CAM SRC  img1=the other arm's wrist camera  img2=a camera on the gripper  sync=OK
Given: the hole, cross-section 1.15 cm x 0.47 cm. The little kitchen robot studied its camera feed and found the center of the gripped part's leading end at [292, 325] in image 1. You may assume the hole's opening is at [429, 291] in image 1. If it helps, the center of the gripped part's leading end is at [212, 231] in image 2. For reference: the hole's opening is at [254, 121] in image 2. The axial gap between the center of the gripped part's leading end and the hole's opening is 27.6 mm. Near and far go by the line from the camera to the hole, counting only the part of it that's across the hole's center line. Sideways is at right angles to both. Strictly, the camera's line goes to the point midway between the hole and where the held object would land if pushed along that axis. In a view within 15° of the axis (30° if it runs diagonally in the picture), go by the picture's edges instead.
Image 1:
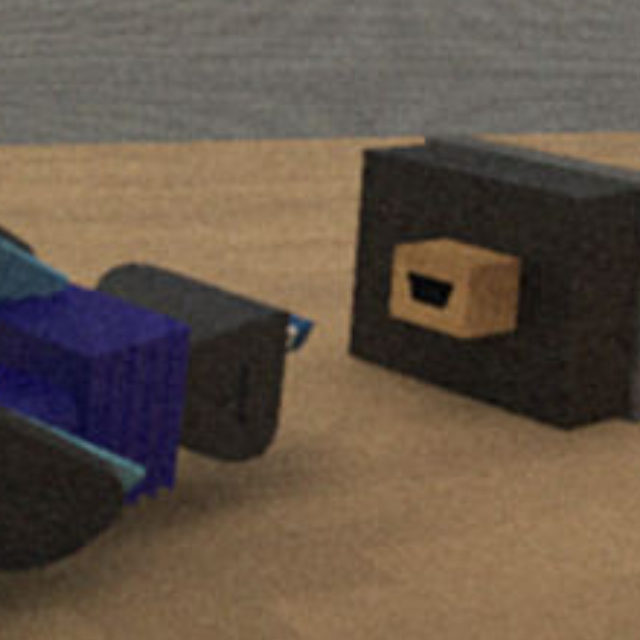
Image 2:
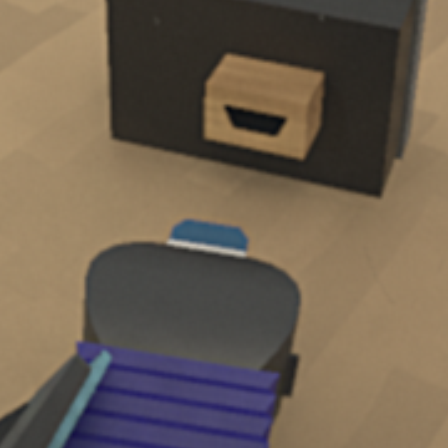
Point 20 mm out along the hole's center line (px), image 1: [325, 307]
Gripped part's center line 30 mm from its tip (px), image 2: [174, 399]
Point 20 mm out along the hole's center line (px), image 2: [214, 191]
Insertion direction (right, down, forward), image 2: [0.28, -0.46, 0.85]
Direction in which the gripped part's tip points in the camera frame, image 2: [0.09, -0.53, 0.85]
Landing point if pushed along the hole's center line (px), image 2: [268, 130]
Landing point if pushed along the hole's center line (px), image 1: [438, 301]
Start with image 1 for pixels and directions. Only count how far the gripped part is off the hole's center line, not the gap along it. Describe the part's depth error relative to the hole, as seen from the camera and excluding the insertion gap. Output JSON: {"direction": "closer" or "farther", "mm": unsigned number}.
{"direction": "closer", "mm": 2}
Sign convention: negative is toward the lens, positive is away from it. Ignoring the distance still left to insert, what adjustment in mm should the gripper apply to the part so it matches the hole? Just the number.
2
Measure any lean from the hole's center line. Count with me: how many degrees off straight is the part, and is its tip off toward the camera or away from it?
10 degrees, away from the camera.
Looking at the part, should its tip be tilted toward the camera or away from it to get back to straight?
toward
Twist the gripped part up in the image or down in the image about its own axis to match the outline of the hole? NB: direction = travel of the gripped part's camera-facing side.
Up
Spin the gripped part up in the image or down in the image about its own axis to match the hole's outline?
Up
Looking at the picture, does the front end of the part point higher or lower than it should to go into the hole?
higher
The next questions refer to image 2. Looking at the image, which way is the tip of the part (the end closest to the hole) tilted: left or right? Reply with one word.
left
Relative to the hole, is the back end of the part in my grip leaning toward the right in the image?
Yes
